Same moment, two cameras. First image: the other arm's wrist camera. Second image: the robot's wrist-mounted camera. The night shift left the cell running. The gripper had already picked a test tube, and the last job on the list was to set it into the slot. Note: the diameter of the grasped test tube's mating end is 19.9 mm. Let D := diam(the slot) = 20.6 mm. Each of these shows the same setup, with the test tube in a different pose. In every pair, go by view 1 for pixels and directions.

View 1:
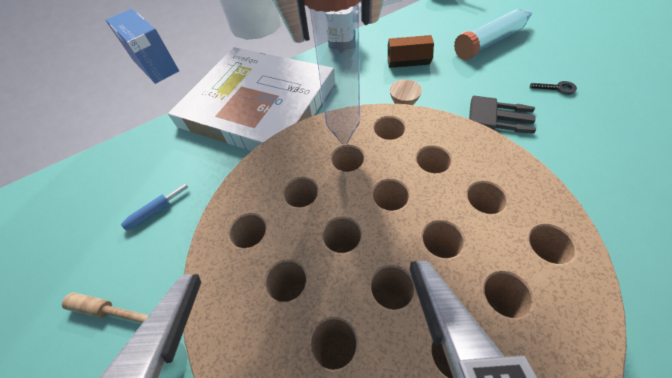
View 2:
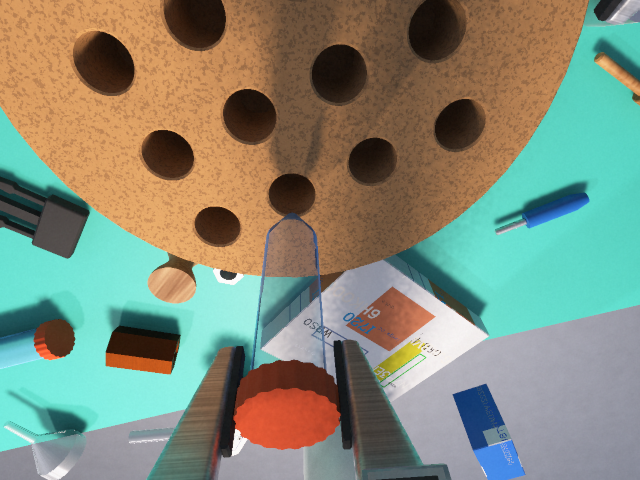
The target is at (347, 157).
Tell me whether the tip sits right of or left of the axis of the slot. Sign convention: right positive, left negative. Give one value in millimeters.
-1.2
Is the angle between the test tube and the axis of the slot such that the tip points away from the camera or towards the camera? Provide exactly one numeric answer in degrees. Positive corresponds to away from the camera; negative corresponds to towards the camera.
0
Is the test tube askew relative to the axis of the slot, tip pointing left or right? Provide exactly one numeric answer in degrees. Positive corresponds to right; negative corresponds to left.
0
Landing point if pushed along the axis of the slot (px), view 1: (345, 151)

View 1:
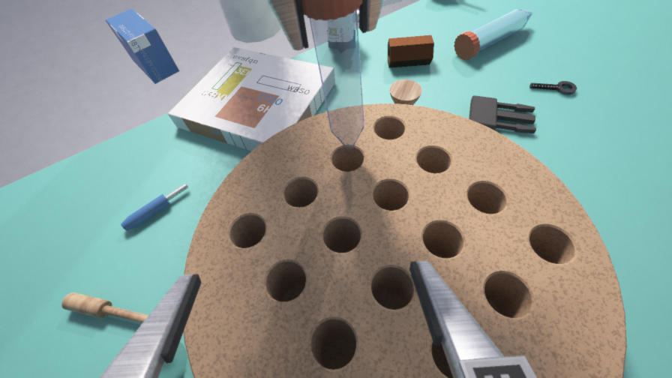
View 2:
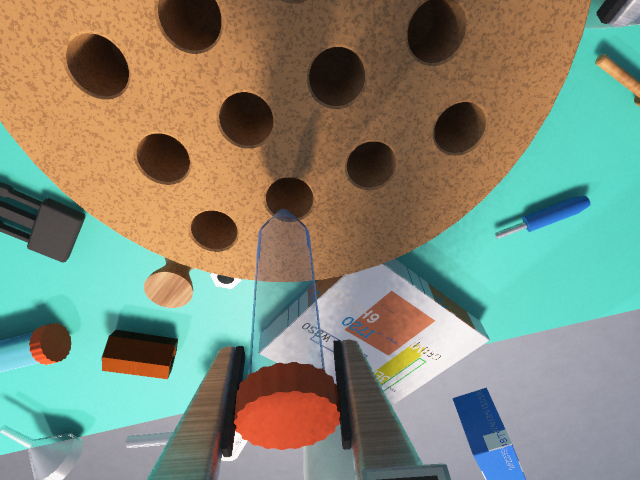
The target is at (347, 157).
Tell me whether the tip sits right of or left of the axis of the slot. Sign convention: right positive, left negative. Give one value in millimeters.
1.8
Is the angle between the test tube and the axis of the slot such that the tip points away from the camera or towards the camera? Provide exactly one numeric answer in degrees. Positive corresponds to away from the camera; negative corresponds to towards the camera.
-1
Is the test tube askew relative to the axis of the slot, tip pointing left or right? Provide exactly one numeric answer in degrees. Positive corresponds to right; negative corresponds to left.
3
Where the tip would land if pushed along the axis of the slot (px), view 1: (350, 153)

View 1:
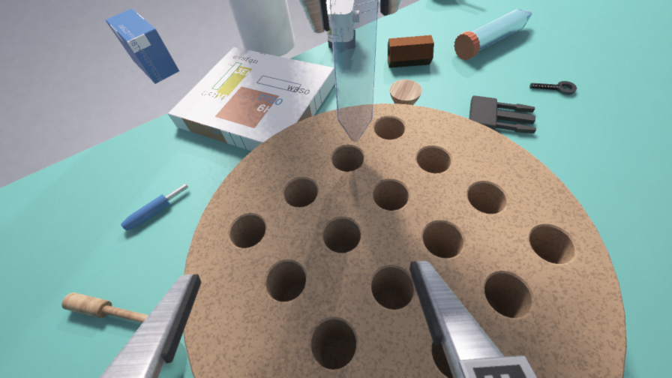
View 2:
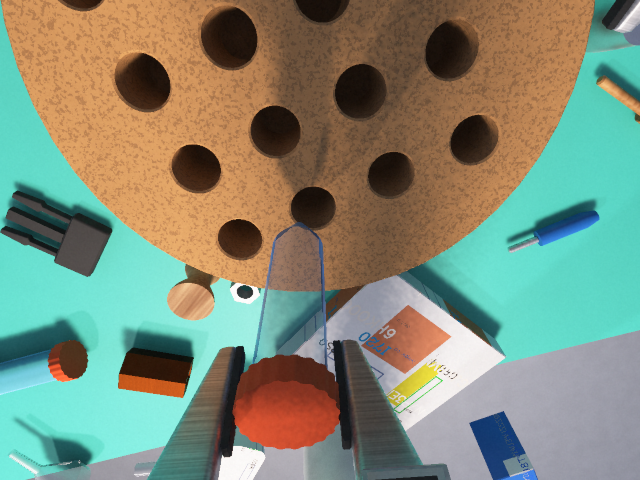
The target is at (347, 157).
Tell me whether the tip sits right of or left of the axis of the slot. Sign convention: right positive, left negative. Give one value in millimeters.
5.3
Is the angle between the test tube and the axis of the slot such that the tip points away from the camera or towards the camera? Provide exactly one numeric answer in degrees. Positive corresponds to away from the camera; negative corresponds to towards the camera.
-2
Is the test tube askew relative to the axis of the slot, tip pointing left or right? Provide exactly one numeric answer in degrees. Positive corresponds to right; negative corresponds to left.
-1
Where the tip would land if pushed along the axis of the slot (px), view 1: (355, 151)

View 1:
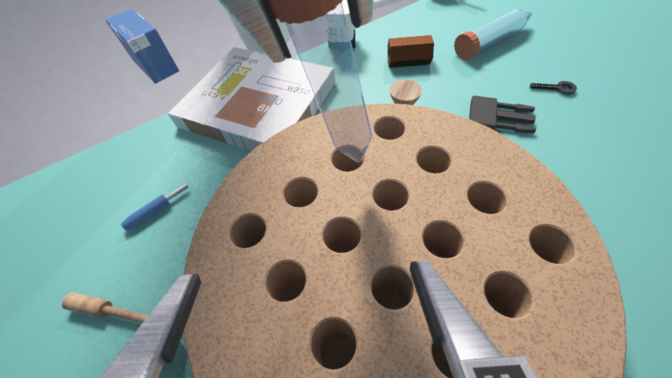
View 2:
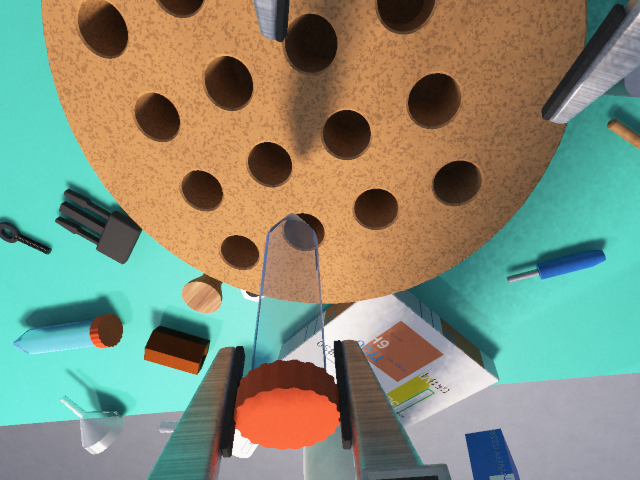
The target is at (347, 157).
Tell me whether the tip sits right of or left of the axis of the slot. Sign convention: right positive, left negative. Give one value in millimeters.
6.5
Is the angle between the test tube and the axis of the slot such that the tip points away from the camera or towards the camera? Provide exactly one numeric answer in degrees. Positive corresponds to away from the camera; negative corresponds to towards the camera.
1
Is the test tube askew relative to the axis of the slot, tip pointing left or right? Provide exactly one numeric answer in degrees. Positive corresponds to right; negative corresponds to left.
10
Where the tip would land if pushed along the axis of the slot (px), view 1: (359, 181)
